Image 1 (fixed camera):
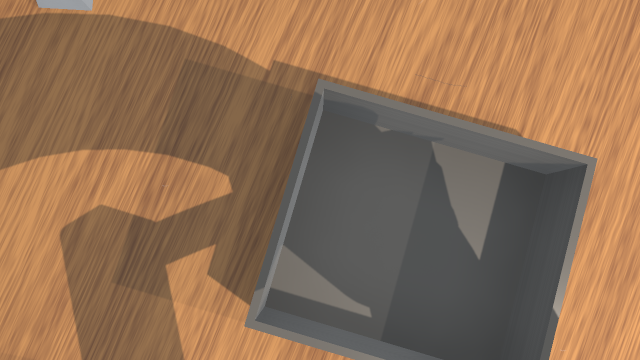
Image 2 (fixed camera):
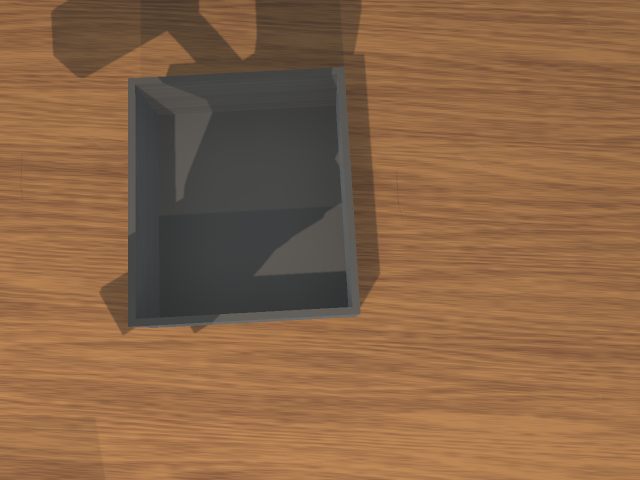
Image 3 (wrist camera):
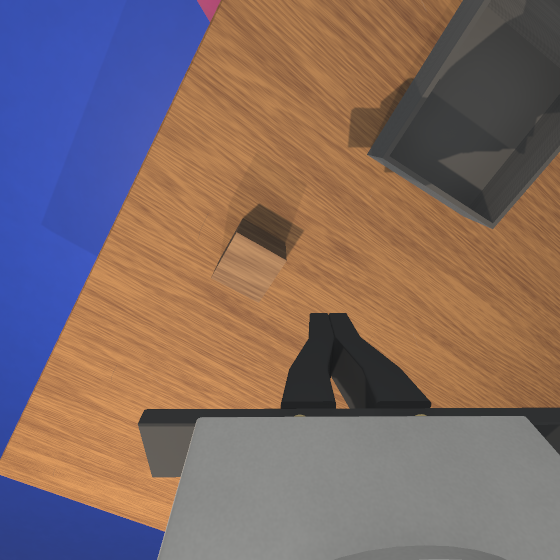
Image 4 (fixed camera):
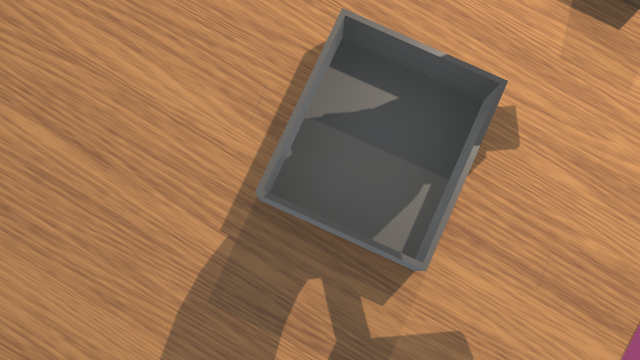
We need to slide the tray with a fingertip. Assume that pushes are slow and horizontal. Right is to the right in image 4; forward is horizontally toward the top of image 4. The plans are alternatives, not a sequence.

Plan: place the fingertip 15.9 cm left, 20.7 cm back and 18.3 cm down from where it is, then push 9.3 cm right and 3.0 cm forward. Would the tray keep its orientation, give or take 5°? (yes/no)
no

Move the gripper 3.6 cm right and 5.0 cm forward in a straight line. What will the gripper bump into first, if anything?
Nothing

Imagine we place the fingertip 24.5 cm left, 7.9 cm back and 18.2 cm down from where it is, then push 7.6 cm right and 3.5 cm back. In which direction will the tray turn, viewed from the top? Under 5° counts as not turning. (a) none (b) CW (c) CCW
c

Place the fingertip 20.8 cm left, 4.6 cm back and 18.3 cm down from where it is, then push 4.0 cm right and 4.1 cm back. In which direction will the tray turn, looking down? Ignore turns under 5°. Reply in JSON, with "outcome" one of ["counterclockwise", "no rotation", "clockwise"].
{"outcome": "no rotation"}

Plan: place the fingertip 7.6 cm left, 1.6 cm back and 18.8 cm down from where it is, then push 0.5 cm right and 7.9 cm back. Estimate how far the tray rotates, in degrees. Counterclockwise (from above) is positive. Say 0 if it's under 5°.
-24

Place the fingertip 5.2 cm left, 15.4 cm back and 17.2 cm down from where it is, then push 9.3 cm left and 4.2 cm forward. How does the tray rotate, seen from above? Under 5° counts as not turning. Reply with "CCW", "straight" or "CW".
straight
